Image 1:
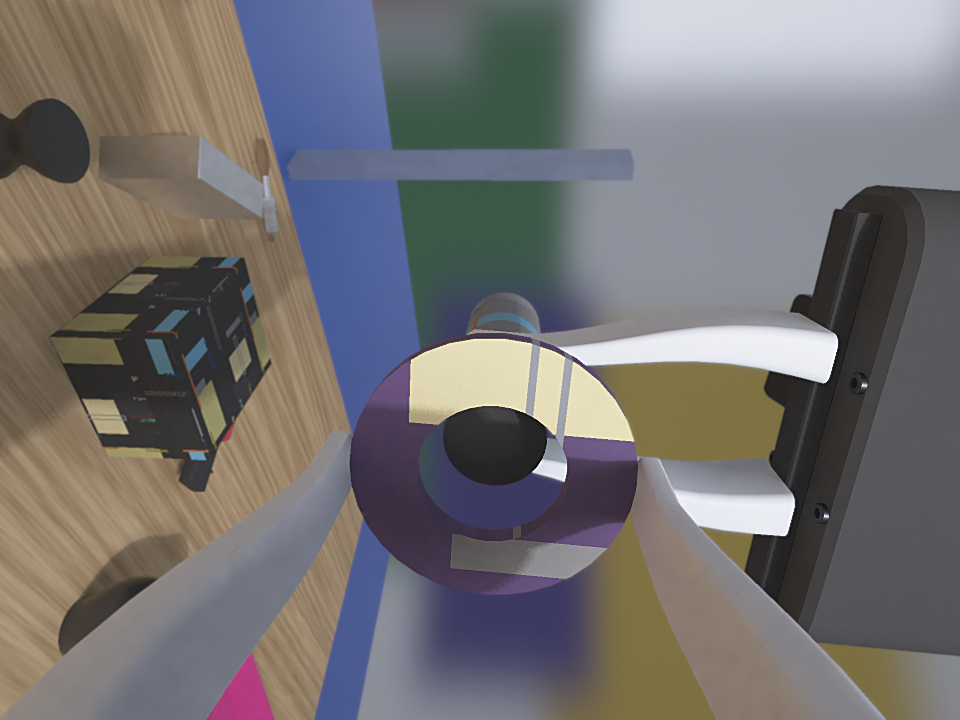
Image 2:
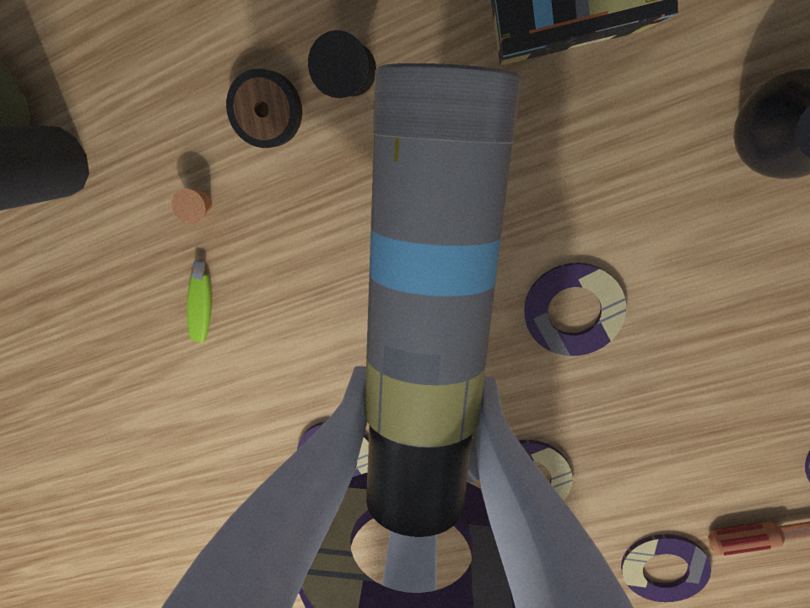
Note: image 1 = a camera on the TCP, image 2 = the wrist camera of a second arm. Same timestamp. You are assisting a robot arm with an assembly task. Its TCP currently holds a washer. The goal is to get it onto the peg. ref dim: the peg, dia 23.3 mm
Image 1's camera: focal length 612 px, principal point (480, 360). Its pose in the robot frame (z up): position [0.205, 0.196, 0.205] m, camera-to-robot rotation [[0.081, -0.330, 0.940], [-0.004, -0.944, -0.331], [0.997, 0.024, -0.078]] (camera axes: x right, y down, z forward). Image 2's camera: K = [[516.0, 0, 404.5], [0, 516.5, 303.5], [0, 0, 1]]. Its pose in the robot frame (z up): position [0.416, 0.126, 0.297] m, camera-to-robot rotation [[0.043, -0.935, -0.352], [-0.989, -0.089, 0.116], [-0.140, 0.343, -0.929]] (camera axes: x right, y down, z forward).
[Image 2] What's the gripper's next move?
It's lined up and straight, so push it straight on.
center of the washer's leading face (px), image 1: (492, 466)
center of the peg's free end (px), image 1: (494, 439)
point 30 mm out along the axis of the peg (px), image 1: (488, 515)
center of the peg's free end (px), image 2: (415, 500)
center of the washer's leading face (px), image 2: (412, 539)
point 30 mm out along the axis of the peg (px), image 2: (407, 594)
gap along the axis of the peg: 12 mm
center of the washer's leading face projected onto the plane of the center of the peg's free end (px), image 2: (415, 500)
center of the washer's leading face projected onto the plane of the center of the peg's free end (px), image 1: (494, 439)
